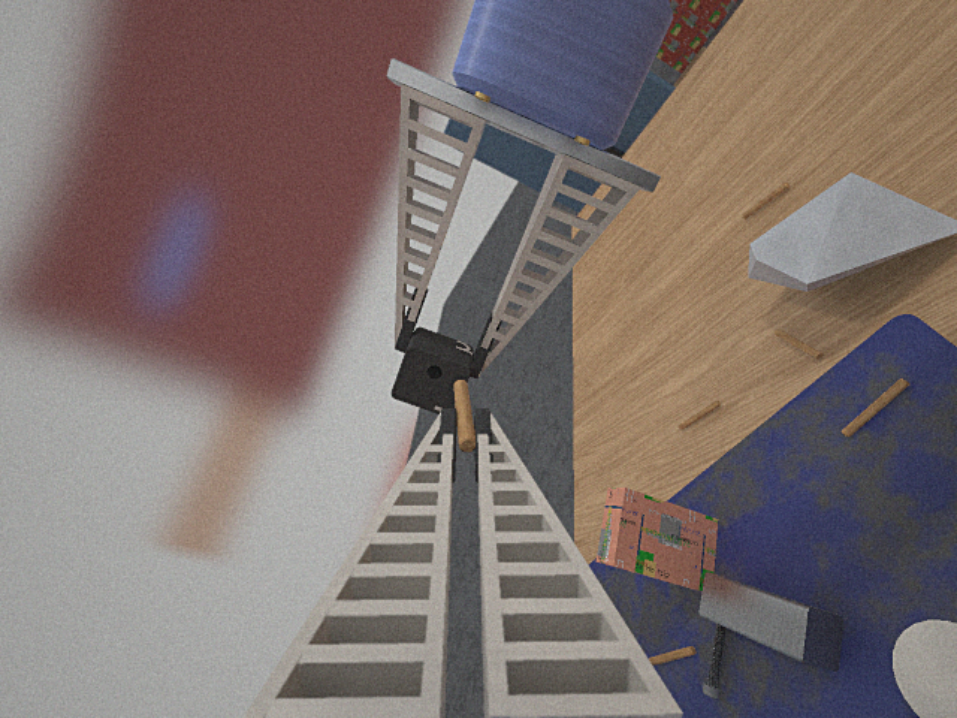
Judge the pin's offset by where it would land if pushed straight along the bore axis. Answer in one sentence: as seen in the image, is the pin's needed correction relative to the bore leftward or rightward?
Its needed correction is leftward.
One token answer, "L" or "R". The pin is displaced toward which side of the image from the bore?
R
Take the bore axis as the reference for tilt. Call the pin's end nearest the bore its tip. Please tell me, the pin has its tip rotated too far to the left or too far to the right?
Too far to the left.
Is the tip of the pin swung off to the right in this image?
No.
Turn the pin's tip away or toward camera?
toward
